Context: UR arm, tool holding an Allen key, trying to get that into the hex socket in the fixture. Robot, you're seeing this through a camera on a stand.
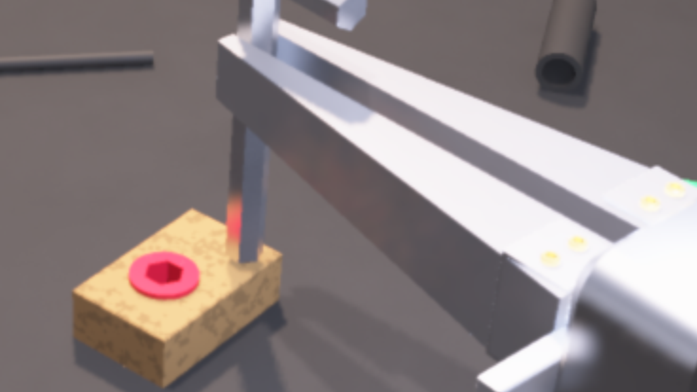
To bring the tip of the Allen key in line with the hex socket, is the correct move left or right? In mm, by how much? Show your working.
Tip at (244, 254), hex socket at (164, 272)
Gap along the axis ≈ 0.1 mm
Pushed straight in, it lands at (243, 254)
Its miss has a component of 78.9 px right
Scale that way ≈ 3.96 px/mm
Offset = 78.9 / 3.96 = 19.9 mm
=> 19.9 mm left

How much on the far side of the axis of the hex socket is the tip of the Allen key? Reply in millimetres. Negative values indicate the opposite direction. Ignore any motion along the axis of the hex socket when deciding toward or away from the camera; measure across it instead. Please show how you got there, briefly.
Tip at (244, 254), hex socket at (164, 272)
Gap along the axis ≈ 0.1 mm
Pushed straight in, it lands at (243, 254)
Its miss has a component of 21.8 px away from the camera
Scale that way ≈ 2.38 px/mm
Offset = 21.8 / 2.38 = 9.2 mm
=> +9.2

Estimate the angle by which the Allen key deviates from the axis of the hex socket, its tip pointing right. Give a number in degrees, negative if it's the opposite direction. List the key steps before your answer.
Tip at (244, 254)
50 mm back along its center line: (254, 86)
If it were straight, that would be at (254, 86)
The difference has a component of 0.0 px left
At about 4.19 px/mm, that's 0.0 / 4.19 = 0.0 mm
Its rear end leans asin(0.0 / 50) = 0° that way
=> 0

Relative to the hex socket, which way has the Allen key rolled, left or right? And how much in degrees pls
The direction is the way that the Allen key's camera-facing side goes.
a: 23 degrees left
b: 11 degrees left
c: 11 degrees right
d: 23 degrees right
b

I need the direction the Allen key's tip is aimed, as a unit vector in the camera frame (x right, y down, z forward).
[-0.02, 0.82, 0.57]

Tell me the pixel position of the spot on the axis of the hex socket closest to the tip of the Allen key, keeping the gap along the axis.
(164, 272)
